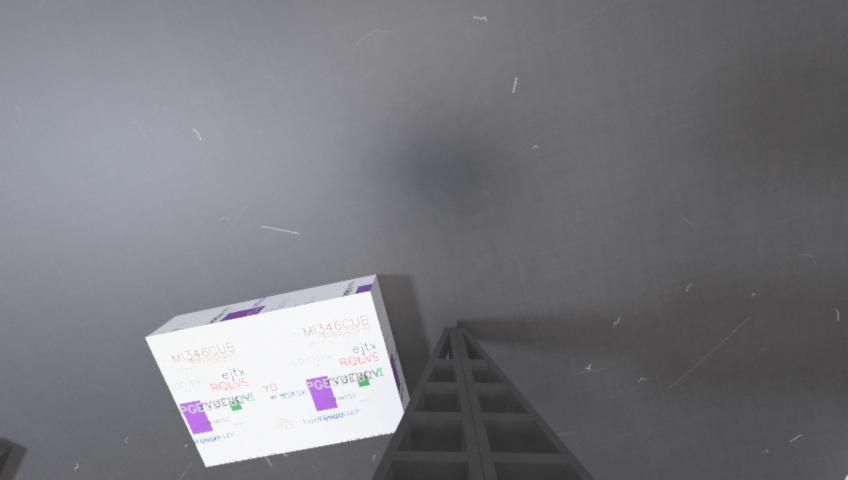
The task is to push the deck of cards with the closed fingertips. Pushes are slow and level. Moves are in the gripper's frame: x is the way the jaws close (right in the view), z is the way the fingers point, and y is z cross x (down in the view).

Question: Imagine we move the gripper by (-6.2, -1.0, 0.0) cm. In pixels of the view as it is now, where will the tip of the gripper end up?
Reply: (316, 312)

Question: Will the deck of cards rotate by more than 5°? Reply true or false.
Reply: true

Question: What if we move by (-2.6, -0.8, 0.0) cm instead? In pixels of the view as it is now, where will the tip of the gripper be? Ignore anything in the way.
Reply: (396, 320)

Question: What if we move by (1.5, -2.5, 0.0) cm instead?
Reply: (492, 285)
